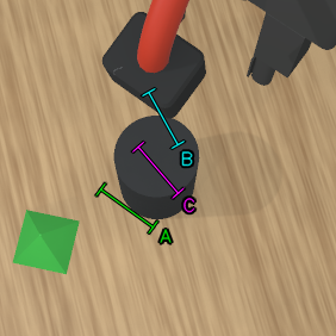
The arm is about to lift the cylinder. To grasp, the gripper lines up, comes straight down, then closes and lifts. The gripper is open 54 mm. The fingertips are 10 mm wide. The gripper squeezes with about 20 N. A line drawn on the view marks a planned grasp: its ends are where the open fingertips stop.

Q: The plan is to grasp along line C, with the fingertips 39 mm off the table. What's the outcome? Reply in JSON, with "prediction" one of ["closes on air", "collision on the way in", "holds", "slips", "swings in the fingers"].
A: {"prediction": "collision on the way in"}
